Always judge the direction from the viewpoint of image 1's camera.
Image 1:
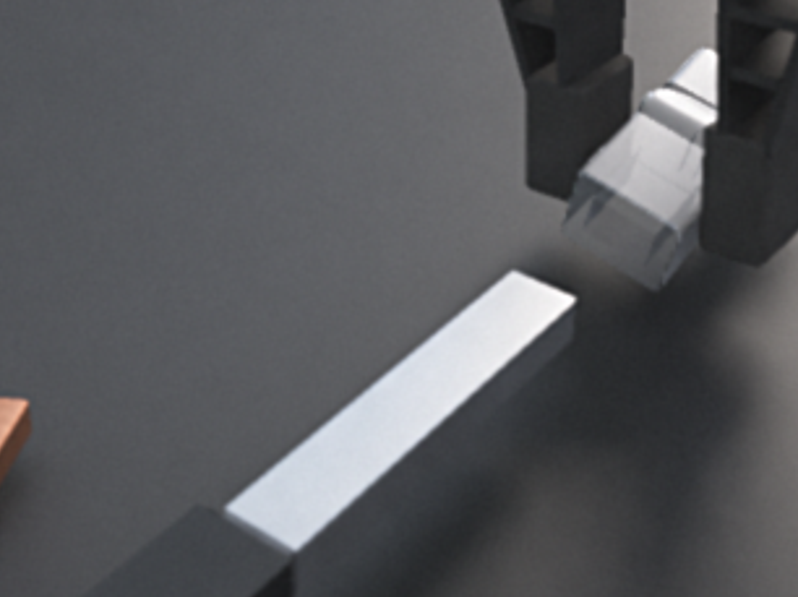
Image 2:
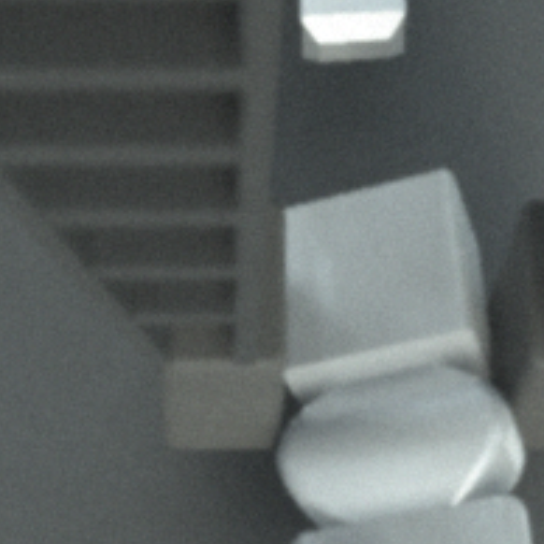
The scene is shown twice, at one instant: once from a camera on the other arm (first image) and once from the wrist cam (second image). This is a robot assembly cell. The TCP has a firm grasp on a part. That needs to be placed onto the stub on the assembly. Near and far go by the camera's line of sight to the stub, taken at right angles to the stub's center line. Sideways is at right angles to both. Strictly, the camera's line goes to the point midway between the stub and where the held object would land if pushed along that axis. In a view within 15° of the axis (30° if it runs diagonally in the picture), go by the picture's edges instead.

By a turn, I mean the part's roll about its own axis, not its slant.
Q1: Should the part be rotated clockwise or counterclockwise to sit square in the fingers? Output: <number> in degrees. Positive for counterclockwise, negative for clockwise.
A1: 19

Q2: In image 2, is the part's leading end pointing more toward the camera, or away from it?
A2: away

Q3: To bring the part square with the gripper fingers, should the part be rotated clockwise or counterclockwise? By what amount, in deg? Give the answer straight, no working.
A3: 19° counterclockwise

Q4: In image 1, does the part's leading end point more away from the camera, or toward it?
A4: toward
